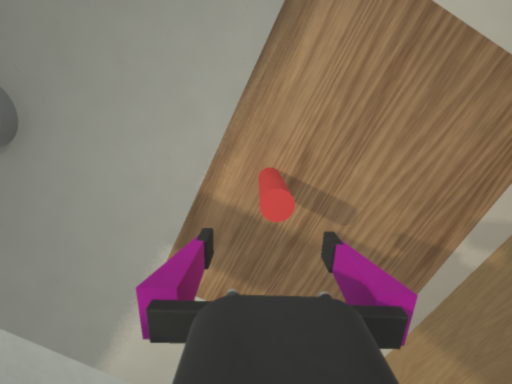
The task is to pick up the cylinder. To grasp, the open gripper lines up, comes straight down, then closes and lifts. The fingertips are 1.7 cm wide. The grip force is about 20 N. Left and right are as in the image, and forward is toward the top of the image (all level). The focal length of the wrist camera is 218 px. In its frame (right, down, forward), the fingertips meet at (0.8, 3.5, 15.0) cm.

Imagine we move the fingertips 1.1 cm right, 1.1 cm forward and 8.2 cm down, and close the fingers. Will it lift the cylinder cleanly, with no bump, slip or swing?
Yes.

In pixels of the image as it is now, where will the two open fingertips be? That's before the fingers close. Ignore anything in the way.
(238, 193) and (310, 195)

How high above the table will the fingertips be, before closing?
7.1 cm
